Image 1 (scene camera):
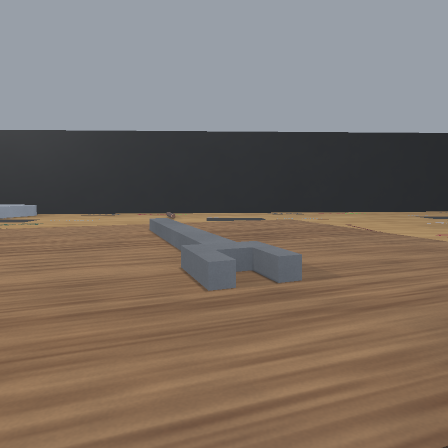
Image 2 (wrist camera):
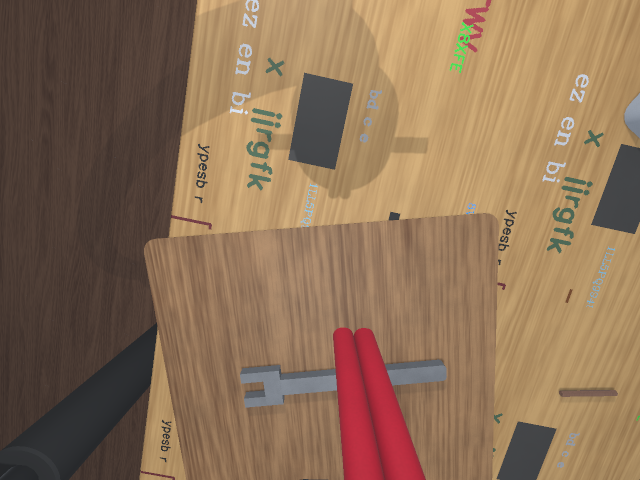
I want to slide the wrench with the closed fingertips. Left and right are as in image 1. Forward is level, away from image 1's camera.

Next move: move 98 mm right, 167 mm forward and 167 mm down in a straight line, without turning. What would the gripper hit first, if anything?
Nothing
